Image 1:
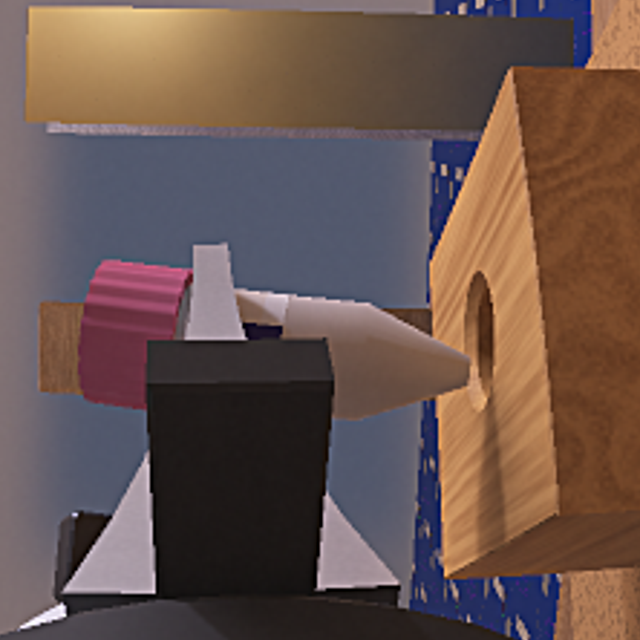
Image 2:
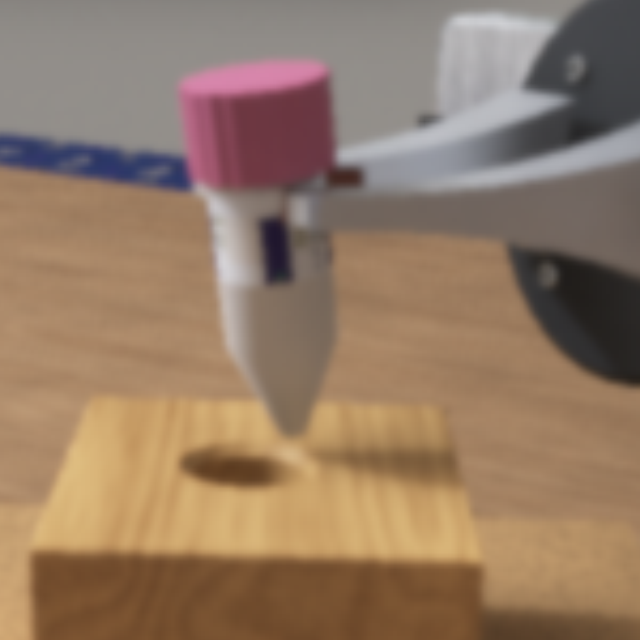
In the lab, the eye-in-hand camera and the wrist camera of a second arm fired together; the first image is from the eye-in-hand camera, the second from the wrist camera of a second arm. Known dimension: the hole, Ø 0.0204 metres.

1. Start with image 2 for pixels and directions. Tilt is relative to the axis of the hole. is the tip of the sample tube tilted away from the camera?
yes

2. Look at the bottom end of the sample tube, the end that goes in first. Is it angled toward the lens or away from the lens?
away

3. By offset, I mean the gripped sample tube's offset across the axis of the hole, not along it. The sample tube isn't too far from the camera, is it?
Yes, it is.

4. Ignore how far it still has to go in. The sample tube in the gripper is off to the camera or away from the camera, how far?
Away from the camera, 6.8 mm.

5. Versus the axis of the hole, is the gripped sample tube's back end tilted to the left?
yes

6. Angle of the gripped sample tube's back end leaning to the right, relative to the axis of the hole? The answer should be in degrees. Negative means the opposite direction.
-7
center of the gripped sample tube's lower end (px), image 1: (468, 371)
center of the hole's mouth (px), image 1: (478, 341)
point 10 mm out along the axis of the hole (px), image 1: (421, 341)
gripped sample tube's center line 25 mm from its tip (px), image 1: (316, 357)
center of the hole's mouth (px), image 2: (248, 464)
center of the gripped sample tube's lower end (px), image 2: (293, 433)
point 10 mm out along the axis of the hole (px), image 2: (249, 408)
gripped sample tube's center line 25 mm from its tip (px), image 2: (278, 297)
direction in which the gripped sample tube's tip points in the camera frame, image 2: [0.10, 0.89, 0.45]
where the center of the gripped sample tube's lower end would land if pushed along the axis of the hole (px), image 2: (293, 452)
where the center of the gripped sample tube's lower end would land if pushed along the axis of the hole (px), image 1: (490, 371)
